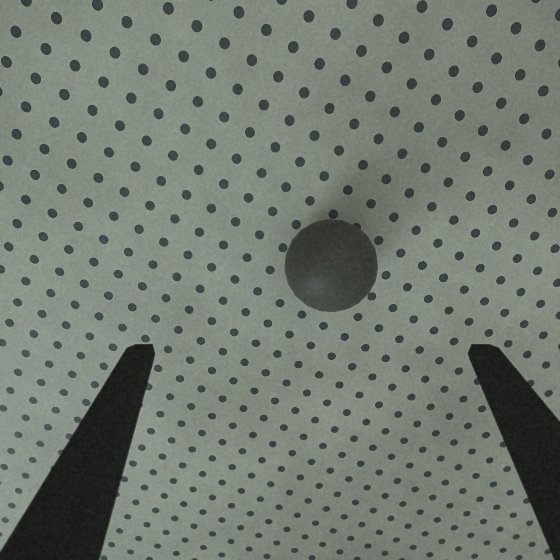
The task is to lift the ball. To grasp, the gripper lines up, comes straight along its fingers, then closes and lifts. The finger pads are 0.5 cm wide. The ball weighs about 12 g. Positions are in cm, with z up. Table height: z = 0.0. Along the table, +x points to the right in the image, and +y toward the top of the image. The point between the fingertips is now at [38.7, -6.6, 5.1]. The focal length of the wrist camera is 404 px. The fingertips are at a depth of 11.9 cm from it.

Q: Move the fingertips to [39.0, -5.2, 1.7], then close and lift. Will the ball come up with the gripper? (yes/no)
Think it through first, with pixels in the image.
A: Open fingertips: [184, 269] and [439, 269]
Their height above the table: 1.7 cm
Way in: clear.
The fingers overlap it by 1.6 cm from their tips.
Width at the pads: 3.3 cm
Once gripped, the pads press on it about 5° from head-on.
Weight: about 12 g
Center of mass: [330, 265]
The pads can hold that.
Answer: yes

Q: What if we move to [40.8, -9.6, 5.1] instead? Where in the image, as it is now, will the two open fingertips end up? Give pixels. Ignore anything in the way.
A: [226, 433] and [518, 432]

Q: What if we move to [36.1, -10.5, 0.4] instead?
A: [132, 378] and [346, 378]

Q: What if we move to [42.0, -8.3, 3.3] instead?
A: [267, 367] and [531, 367]

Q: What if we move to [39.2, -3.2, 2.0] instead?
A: [183, 217] and [455, 218]
